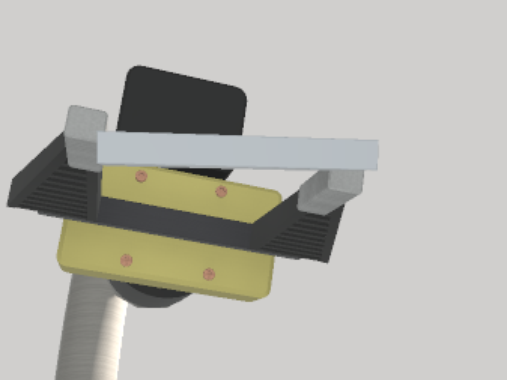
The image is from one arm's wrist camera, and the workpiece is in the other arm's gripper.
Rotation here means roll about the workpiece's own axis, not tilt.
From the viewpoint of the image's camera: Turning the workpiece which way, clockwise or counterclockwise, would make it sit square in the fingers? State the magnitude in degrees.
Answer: Clockwise, 10°

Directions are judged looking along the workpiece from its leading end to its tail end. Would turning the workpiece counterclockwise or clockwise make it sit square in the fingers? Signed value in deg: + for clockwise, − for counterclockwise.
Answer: 10

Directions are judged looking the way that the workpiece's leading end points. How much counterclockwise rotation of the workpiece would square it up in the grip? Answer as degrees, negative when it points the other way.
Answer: 10

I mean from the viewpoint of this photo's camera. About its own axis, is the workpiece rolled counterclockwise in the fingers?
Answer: Yes

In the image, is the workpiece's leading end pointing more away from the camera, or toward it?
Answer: Toward
